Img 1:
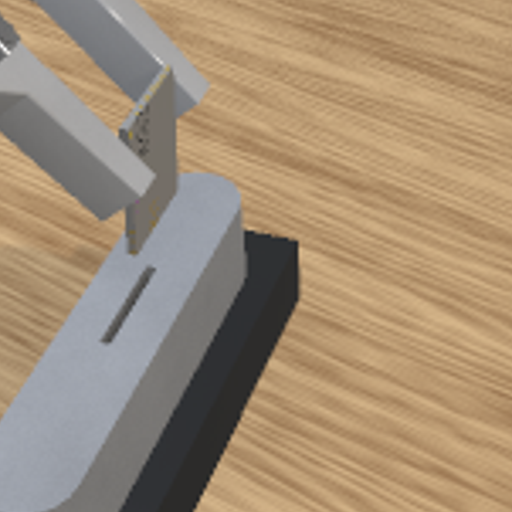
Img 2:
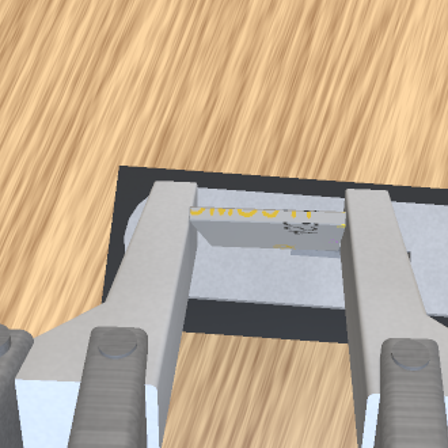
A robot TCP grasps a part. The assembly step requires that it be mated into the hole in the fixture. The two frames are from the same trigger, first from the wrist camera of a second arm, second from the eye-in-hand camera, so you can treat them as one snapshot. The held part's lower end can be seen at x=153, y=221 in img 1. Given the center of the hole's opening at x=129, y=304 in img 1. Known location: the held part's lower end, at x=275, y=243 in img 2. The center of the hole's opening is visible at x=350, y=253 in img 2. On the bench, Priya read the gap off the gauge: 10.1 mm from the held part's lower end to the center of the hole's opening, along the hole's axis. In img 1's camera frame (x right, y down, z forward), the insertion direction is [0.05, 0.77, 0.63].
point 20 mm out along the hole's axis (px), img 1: x=118, y=231
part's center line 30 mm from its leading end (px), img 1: x=147, y=104
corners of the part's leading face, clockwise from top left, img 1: x=169, y=188, x=178, y=190, x=136, y=256, x=127, y=254
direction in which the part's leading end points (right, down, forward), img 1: [0.00, 0.80, 0.61]
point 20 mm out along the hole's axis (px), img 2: x=362, y=244
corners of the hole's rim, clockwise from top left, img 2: x=291, y=242, x=410, y=251, x=410, y=263, x=290, y=254
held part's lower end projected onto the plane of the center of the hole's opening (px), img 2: x=274, y=247
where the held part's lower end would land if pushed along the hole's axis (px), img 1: x=158, y=256

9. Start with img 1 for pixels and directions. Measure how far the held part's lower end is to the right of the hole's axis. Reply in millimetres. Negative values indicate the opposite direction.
7.5

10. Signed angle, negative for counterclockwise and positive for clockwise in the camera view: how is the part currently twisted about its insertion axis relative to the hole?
-2°

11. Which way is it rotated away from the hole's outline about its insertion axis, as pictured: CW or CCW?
CCW

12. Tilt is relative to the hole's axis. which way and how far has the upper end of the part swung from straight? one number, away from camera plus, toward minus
+2°

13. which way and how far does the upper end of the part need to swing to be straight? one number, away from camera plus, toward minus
-2°

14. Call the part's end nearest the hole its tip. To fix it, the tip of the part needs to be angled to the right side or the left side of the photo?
It needs to be angled to the right side.

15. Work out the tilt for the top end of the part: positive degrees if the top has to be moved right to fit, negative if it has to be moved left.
-3°

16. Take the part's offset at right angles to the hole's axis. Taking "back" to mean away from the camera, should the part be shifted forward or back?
forward

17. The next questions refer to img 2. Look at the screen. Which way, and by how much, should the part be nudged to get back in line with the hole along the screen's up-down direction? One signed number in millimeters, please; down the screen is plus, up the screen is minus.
+1.1 mm

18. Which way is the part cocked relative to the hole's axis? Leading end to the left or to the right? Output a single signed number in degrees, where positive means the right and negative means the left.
3
